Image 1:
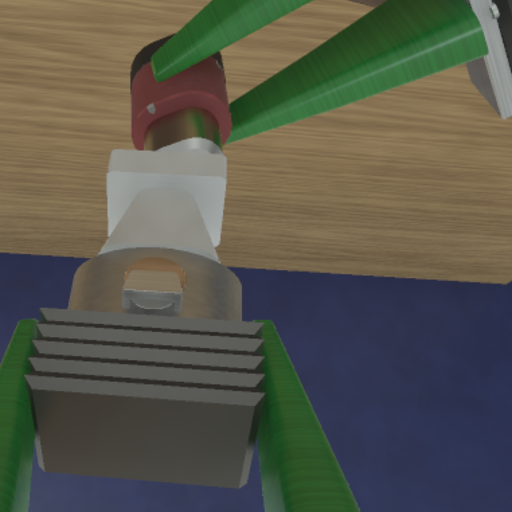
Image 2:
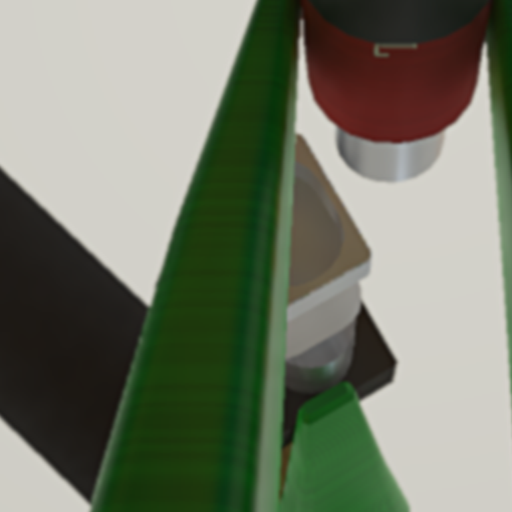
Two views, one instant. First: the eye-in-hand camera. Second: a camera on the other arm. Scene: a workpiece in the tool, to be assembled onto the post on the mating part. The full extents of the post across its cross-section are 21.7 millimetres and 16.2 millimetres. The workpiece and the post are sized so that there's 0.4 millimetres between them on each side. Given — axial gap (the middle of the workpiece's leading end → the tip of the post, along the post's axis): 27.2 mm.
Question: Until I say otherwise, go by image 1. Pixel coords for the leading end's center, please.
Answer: (167, 187)
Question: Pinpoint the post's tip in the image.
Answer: (184, 171)
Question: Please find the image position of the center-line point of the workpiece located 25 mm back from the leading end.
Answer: (159, 262)
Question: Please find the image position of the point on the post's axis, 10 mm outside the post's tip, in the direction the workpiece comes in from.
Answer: (186, 194)
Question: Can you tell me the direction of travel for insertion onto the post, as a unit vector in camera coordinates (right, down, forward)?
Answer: [0.01, -0.73, 0.68]
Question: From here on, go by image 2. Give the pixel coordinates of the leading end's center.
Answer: (283, 220)
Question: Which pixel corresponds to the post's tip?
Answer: (386, 123)
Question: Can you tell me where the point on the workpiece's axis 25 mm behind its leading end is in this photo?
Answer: (286, 268)
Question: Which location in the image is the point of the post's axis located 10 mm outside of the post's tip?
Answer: (384, 156)
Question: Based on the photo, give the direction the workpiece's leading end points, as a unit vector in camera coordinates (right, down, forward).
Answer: [0.04, -0.53, -0.84]
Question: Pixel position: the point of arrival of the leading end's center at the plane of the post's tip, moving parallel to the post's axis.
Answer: (275, 138)
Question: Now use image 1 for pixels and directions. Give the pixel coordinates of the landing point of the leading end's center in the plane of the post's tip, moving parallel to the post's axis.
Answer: (163, 121)
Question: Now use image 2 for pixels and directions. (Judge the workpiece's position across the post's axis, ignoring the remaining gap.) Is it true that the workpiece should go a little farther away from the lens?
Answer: Yes
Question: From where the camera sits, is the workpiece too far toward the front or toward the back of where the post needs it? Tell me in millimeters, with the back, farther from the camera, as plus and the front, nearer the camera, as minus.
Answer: -1.9 mm
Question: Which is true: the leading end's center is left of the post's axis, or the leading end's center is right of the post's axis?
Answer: left
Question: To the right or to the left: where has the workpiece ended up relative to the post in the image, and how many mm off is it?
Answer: To the left, 16.5 mm
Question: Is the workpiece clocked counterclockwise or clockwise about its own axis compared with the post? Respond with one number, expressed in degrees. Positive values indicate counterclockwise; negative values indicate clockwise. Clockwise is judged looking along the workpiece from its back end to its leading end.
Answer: -23
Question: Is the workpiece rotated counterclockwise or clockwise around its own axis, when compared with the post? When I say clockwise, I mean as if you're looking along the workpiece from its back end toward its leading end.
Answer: clockwise
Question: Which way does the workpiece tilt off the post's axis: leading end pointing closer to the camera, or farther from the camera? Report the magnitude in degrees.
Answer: 6° closer
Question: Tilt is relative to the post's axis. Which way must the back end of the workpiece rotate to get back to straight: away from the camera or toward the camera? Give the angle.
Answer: Toward the camera, 6°
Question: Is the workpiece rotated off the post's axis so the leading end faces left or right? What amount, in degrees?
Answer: 1° right
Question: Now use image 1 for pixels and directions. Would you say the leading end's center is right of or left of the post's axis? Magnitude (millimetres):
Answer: 4.5 mm left
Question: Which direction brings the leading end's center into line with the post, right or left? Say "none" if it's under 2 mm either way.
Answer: right
